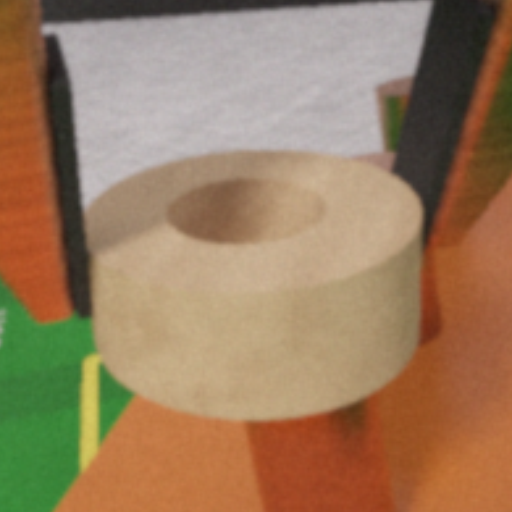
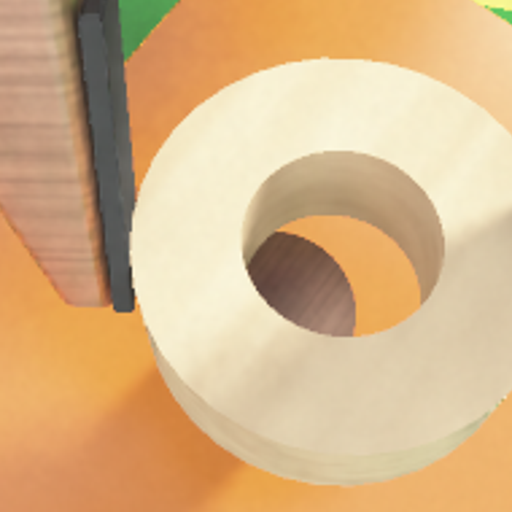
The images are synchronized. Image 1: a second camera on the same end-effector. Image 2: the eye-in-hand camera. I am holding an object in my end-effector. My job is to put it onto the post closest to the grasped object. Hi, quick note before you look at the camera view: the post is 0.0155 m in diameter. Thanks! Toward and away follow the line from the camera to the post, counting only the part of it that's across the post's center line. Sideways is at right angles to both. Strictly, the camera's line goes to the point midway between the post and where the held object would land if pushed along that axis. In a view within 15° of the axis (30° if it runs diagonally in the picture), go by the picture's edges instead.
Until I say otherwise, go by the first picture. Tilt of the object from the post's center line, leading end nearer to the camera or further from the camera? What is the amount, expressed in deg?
4° further
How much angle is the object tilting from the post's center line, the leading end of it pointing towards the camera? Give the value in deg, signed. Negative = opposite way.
-4
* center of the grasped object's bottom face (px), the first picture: (251, 321)
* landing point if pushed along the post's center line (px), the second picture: (326, 302)
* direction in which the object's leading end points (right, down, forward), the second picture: [0.07, 0.42, 0.90]
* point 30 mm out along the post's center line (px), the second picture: (325, 209)
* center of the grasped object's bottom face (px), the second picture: (330, 295)
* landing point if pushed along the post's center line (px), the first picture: (255, 340)
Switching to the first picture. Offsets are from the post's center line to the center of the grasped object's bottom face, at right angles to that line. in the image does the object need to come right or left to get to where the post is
right
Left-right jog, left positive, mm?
-4.5 mm
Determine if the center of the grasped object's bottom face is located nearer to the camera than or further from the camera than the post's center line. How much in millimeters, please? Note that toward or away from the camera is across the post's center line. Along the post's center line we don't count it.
2.1 mm nearer
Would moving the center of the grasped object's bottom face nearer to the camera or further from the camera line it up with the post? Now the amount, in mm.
2.1 mm further
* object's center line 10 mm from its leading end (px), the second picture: (338, 256)
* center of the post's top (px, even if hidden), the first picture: (294, 325)
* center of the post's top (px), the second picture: (274, 309)
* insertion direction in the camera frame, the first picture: [0.23, 0.93, 0.30]
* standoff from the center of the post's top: 2.5 mm
